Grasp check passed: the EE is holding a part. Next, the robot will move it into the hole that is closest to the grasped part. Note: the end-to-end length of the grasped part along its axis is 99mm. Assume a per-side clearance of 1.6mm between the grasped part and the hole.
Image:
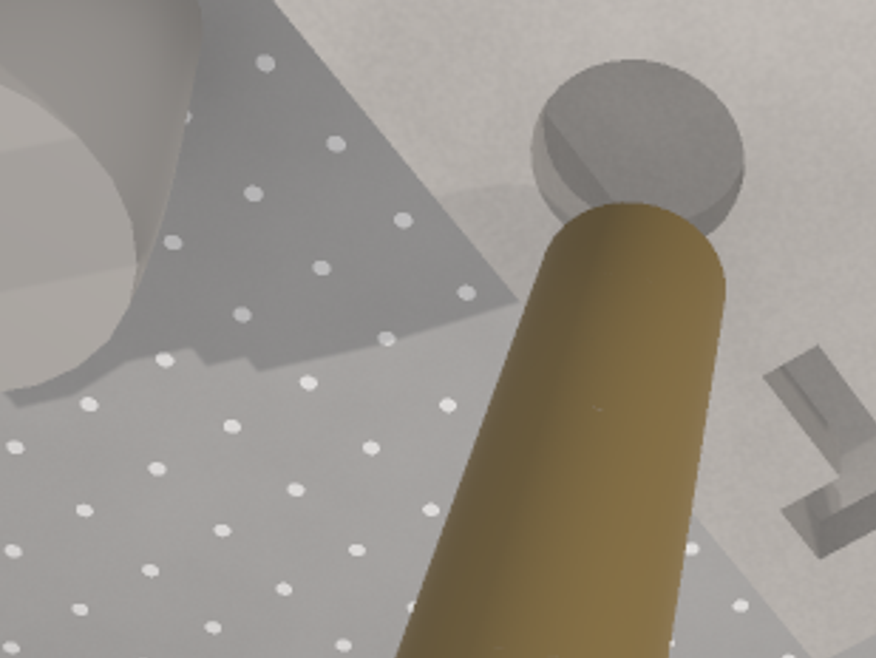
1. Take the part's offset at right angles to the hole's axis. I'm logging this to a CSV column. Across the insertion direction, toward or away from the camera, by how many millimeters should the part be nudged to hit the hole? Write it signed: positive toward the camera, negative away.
8.6

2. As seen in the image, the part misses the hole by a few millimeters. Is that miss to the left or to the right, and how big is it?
To the right, 2.8 mm
